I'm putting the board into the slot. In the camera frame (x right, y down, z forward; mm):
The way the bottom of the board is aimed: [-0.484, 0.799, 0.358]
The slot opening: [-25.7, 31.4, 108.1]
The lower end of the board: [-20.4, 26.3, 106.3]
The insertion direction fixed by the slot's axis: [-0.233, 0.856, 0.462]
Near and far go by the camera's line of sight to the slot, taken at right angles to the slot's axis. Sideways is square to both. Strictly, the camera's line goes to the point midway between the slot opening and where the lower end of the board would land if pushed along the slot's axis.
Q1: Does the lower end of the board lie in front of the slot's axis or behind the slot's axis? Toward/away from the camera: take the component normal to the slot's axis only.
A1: Behind
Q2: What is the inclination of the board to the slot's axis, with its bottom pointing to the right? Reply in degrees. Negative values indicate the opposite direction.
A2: -16
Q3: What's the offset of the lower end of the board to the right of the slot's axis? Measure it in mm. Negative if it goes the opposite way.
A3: 3.9
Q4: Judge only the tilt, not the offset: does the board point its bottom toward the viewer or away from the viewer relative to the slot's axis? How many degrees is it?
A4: 3 degrees toward
